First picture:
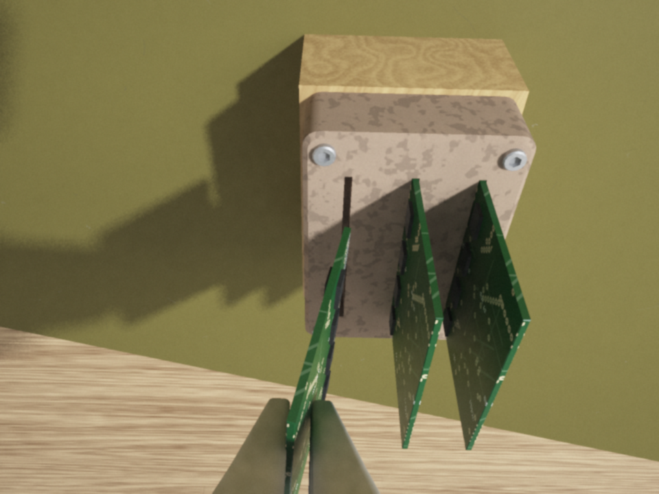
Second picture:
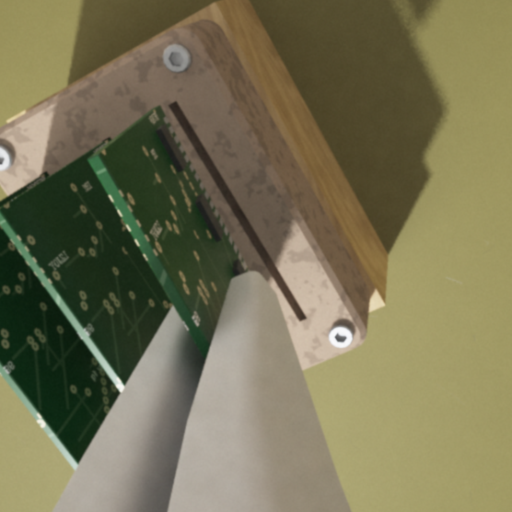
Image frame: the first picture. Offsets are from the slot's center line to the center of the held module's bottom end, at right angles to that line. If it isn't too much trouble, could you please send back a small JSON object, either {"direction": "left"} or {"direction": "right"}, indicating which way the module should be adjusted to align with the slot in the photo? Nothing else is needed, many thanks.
{"direction": "right"}

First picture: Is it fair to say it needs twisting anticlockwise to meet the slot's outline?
Yes

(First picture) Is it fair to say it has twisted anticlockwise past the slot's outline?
No

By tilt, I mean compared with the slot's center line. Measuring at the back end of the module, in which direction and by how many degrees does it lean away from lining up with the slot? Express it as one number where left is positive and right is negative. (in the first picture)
+12°

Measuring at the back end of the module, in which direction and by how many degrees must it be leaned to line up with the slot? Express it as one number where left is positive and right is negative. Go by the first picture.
-12°

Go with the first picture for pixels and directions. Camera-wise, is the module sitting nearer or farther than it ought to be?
farther
